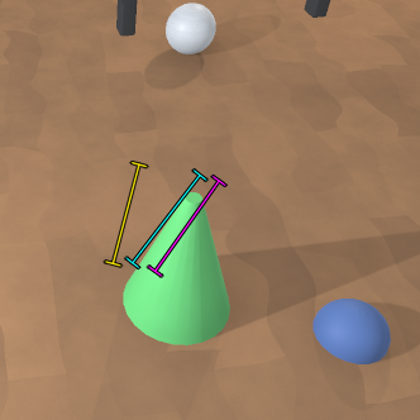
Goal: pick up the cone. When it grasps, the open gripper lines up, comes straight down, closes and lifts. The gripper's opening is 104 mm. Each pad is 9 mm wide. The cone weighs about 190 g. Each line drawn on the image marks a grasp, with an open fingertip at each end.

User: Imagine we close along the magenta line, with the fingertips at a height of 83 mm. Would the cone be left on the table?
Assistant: No.
